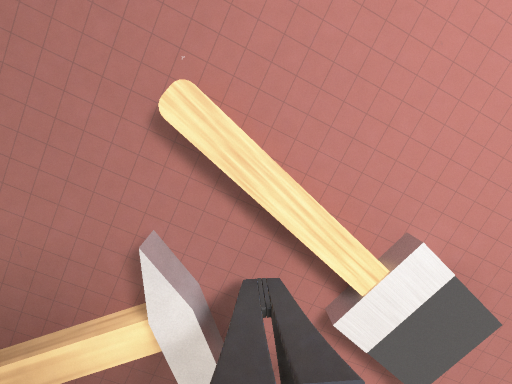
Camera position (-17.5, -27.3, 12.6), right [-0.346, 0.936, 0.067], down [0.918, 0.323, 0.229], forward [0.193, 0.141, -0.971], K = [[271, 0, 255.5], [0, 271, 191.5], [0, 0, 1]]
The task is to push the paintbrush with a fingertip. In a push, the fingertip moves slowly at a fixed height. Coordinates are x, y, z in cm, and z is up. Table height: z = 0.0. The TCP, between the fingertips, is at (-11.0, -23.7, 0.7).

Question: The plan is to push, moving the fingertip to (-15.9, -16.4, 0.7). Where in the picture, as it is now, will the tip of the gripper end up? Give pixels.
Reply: (434, 237)

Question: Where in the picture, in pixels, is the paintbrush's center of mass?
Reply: (367, 274)

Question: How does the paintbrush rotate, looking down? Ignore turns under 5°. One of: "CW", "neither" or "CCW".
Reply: CW
